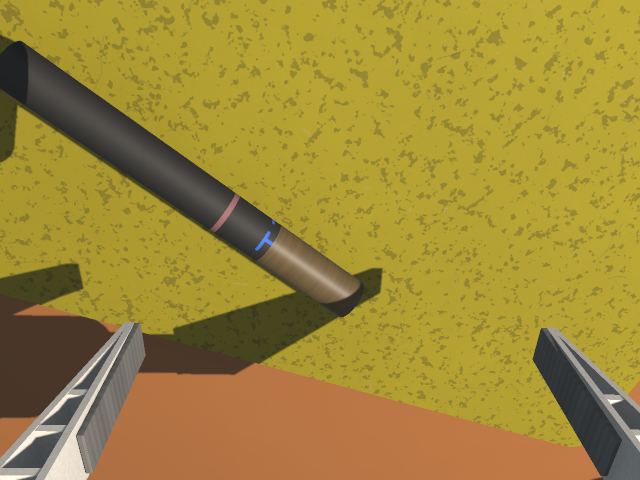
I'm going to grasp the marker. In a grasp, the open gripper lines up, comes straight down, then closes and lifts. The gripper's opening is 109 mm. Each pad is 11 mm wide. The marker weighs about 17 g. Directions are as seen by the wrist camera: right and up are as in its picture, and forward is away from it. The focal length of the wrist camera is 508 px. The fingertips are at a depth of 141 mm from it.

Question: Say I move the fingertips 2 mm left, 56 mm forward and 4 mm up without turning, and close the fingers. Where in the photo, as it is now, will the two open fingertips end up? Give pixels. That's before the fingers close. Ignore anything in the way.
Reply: (188, 300) and (470, 304)

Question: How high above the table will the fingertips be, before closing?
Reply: 10 mm

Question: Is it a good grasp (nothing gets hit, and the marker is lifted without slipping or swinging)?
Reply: No.

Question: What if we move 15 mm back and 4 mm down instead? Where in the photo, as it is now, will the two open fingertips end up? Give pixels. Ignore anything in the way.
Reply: (122, 368) and (560, 373)

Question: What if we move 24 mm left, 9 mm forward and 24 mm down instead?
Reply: (70, 414) and (441, 417)

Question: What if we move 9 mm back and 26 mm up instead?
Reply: (130, 245) and (548, 252)
